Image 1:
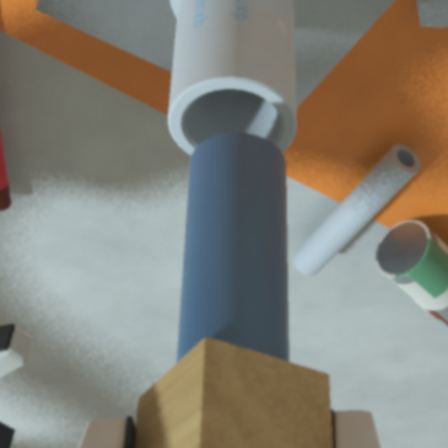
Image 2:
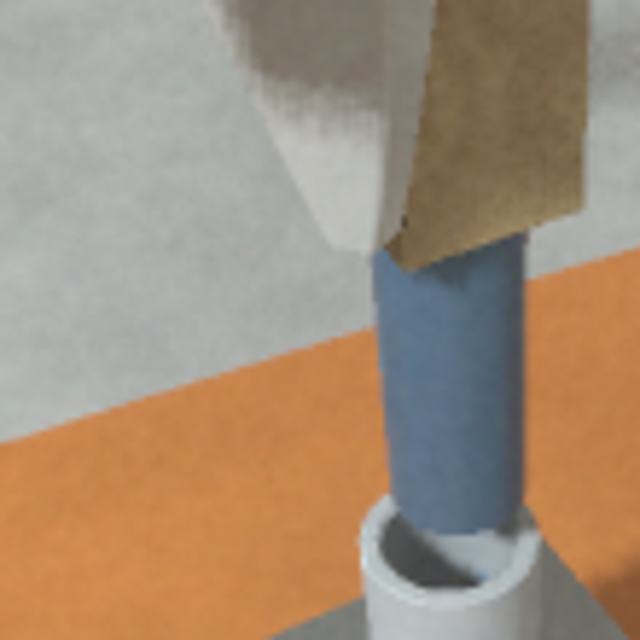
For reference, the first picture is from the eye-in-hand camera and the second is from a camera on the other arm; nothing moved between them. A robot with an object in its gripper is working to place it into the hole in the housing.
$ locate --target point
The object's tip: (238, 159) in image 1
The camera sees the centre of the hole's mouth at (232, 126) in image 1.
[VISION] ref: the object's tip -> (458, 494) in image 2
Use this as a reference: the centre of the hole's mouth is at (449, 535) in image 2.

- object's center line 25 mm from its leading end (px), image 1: (235, 273)
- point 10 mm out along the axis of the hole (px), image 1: (231, 167)
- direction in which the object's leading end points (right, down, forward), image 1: [-0.06, -0.81, 0.59]
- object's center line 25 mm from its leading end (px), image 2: (452, 341)
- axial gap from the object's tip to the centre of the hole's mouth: 7.0 mm
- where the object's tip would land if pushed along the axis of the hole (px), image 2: (460, 532)
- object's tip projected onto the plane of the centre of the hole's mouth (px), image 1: (239, 130)

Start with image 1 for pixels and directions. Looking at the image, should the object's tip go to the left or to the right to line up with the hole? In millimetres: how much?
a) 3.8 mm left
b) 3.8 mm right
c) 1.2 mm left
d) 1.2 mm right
c

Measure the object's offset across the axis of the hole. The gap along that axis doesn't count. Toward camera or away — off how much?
1.0 mm away from the camera.

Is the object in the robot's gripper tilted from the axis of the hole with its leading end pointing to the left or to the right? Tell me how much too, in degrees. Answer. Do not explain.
0°
